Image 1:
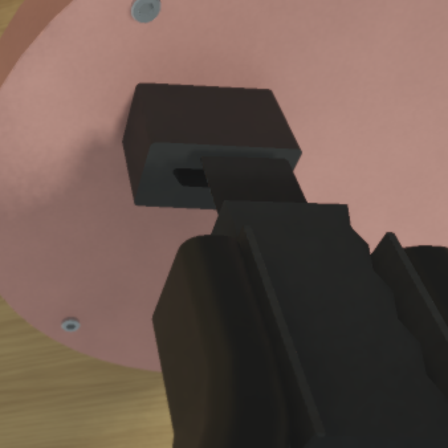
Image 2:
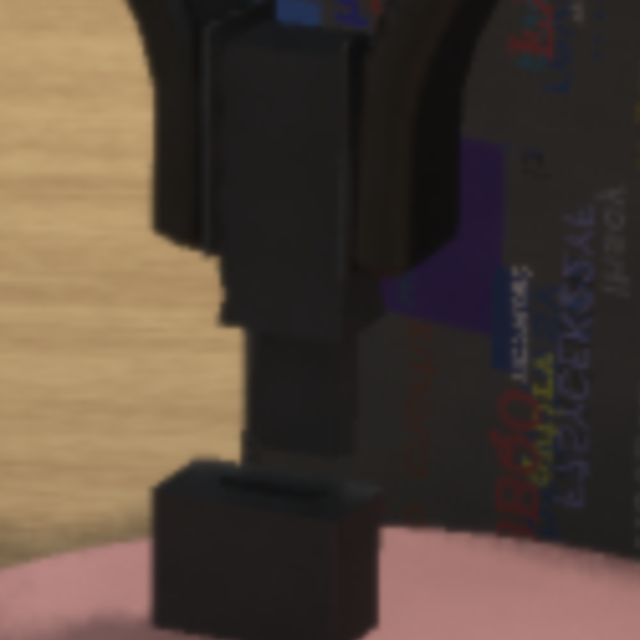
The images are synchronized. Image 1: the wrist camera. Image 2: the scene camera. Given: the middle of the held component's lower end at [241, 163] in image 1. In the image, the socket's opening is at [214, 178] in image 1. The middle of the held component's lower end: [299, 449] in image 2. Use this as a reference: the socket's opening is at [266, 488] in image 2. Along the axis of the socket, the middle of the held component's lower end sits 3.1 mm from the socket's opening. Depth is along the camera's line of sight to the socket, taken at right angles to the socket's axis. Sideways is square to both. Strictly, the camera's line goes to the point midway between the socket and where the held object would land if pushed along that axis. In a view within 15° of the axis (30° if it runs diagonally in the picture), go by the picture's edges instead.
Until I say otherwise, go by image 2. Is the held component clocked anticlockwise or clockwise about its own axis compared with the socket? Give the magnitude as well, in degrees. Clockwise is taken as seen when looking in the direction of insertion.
anticlockwise, 1 deg

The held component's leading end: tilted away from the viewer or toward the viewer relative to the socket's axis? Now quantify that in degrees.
0 deg

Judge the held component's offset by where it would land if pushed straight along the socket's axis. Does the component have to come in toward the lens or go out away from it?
in

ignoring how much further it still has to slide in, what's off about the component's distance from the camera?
it's too far
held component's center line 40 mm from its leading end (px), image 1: [333, 405]
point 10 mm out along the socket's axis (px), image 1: [229, 223]
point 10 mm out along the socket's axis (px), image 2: [267, 402]
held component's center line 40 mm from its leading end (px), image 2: [304, 98]
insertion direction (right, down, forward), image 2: [-0.02, 0.94, 0.34]
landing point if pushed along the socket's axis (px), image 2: [299, 475]
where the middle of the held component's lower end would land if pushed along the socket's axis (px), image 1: [236, 150]
